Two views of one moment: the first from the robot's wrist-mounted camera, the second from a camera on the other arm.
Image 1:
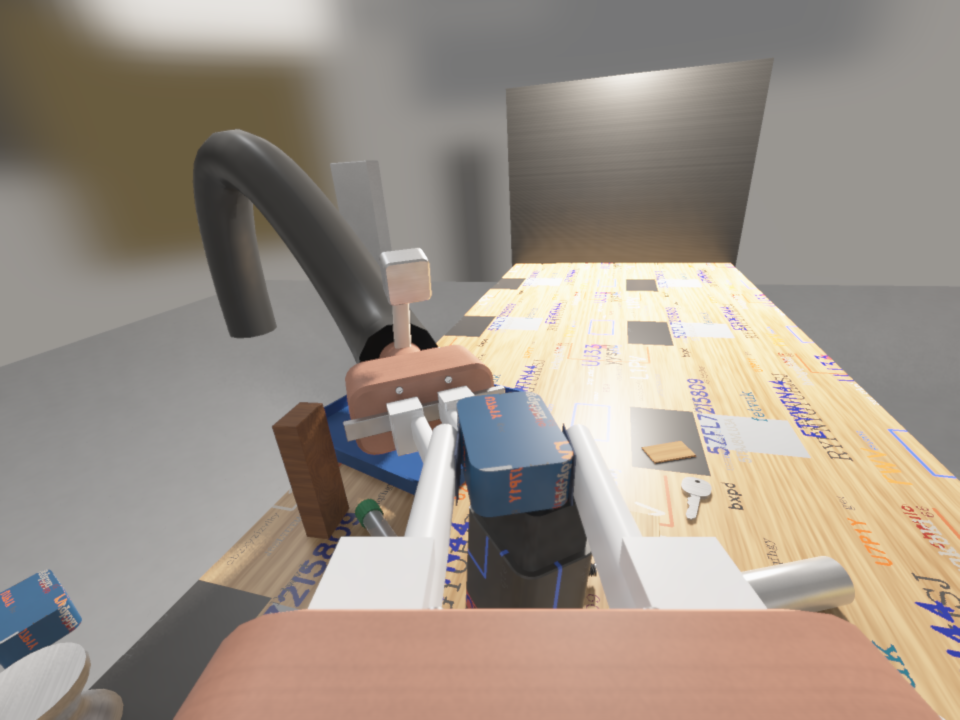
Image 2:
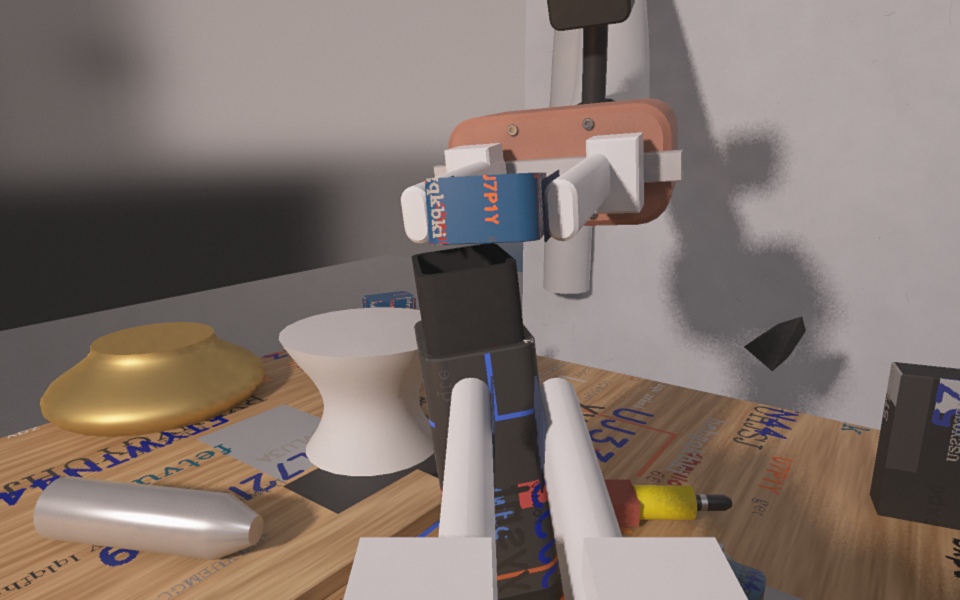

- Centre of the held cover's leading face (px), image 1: (508, 468)
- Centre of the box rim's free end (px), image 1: (533, 474)
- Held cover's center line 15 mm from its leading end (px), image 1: (509, 435)
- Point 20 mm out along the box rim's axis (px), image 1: (538, 429)
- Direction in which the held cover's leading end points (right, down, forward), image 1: [0.00, 0.89, 0.45]
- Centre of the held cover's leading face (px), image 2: (492, 236)
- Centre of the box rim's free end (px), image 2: (459, 258)
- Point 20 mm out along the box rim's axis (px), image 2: (451, 196)
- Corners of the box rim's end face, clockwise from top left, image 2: (410, 254), (494, 242), (519, 262), (416, 278)
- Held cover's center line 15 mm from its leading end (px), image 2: (490, 189)
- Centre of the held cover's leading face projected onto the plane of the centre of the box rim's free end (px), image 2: (494, 253)
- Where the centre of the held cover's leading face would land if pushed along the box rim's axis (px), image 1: (507, 480)

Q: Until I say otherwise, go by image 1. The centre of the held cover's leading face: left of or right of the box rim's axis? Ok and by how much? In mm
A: Left, 9.7 mm

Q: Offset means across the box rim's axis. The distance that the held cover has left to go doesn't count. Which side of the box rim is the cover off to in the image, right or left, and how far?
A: Left, 9.7 mm

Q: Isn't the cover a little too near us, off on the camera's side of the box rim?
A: Yes

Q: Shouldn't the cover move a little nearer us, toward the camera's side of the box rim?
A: No

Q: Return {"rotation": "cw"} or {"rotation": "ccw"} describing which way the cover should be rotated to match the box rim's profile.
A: {"rotation": "ccw"}

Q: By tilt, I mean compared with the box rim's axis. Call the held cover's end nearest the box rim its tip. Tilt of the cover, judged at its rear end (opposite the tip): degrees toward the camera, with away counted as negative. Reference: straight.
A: 5°

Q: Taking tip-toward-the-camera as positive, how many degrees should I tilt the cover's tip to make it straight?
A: 5 degrees

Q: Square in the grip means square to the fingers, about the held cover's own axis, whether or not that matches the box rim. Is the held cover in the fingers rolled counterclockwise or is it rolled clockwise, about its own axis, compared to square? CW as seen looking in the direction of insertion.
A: Counterclockwise

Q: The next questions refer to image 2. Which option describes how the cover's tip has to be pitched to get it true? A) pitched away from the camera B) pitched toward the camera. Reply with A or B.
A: A
